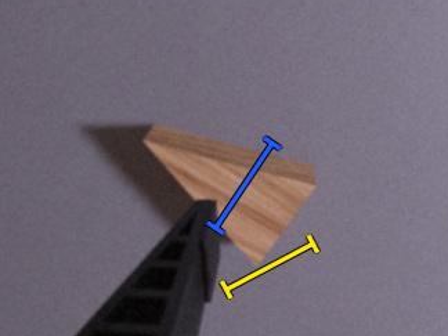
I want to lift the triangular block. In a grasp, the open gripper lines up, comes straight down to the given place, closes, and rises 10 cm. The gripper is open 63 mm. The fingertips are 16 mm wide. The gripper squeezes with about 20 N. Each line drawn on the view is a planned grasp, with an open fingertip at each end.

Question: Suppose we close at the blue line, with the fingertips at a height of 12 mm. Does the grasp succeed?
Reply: Yes.
